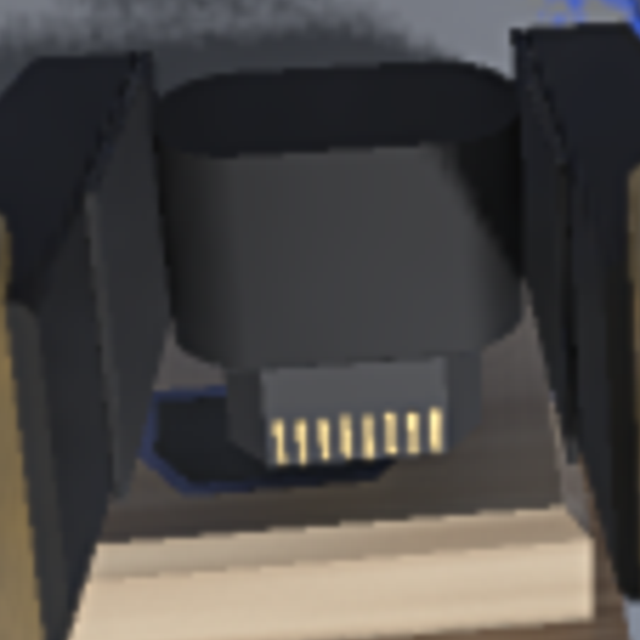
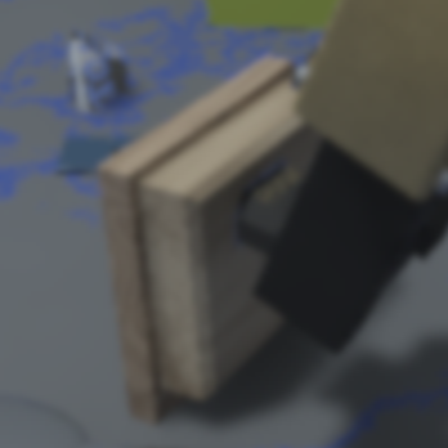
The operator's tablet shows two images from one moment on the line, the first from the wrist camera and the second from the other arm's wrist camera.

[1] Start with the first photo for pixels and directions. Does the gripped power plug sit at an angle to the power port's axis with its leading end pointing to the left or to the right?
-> Left

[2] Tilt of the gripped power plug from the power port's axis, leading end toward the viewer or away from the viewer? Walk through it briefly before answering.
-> If it were straight, the gripped power plug would be seen about 43° from end-on
It's seen about 54° from end-on
Its back end leans 54 - 43 = 11° away from the viewer, so its leading end points toward the viewer
Final answer: Toward

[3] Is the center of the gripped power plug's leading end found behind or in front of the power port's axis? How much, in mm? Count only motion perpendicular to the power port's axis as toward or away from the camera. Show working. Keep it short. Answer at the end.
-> The first photo: leading end at (356, 427), power port at (280, 434)
The second photo: leading end at (266, 199), power port at (264, 198)
Let g be the gap along the axis, d the offset away from the first photo's camera, and s the offset to the right in the first photo
s ≈ 5.7 mm
In the first photo it looks -0.3 mm out along the axis: 0.68 g + 0.73 d - 0.02 s = -0.3
In the second photo it looks 0.0 mm across the axis (down is positive): 0.8 d + 0.59 s = 0.0
Solving: g = 4.2 mm, d = -4.2 mm
Final answer: In front, 4.2 mm

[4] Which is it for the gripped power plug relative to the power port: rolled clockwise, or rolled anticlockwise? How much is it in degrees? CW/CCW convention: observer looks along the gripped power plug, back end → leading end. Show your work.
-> Across its leading end, its midline runs from (230, 436) to (481, 417)
Matched to the power port, that would run from (230, 435) to (481, 419)
So it's rolled about 1° anticlockwise
Final answer: Anticlockwise, 1 degree

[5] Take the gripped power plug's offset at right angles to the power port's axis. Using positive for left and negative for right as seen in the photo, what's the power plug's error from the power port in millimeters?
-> -5.7 mm

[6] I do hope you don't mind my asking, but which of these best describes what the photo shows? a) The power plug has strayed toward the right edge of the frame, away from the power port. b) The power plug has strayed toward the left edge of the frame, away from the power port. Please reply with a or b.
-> a
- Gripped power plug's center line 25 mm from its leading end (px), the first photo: (339, 130)
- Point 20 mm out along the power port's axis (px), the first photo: (255, 240)
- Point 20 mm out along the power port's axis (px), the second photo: (358, 222)
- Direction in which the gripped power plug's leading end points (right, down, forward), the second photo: [-0.86, -0.41, 0.31]
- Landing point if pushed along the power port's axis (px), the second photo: (246, 194)
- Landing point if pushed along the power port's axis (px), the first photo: (360, 465)

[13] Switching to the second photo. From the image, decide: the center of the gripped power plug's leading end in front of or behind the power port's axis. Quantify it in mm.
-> In front, 7.1 mm

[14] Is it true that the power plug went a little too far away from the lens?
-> No
